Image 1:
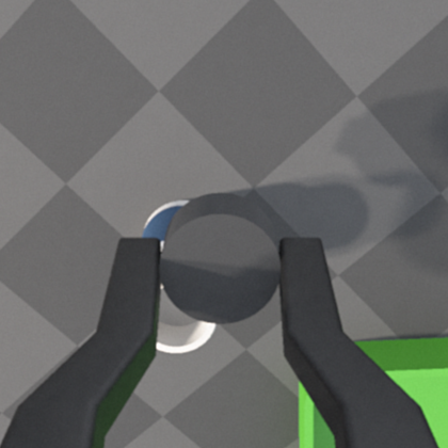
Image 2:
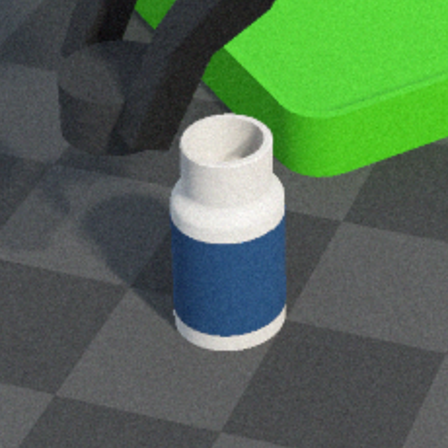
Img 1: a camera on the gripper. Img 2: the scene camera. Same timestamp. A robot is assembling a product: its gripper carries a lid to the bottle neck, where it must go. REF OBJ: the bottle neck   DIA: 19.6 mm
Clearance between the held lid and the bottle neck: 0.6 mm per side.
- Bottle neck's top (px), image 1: [174, 317]
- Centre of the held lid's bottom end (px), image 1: [220, 245]
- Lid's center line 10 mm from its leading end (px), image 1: [220, 264]
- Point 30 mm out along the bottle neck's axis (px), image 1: [165, 391]
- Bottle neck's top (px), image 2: [226, 139]
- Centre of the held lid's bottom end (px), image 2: [118, 123]
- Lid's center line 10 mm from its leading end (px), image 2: [116, 83]
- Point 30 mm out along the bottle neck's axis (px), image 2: [223, 18]
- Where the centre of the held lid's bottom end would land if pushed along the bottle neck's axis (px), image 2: [119, 139]
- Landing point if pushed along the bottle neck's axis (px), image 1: [220, 238]
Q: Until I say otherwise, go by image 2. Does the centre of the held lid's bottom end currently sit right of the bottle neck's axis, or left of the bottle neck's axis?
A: Left
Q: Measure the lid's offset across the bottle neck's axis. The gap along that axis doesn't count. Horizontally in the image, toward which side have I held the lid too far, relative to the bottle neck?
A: The left.
